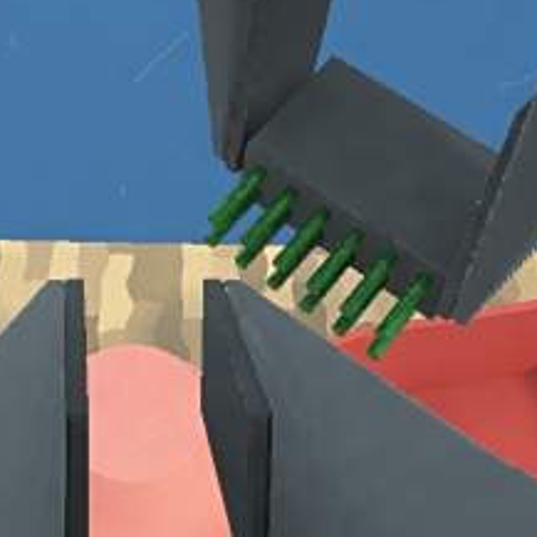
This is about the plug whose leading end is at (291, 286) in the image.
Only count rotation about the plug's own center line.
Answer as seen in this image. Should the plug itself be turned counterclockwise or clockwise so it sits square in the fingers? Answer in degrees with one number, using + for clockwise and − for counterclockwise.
-4
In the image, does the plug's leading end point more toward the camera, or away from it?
Toward
